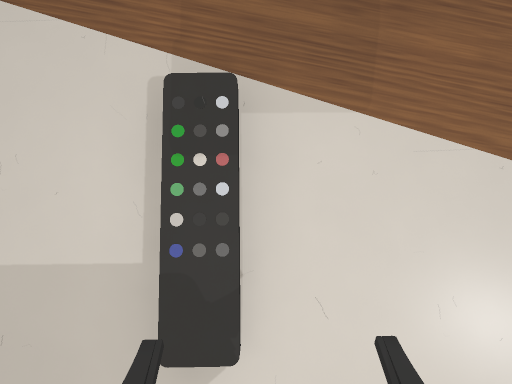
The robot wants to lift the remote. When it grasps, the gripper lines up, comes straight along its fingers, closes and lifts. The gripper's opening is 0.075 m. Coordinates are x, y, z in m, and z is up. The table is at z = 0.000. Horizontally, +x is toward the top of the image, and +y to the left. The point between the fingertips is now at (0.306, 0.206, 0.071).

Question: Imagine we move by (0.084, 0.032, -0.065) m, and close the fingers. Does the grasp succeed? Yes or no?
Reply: Yes
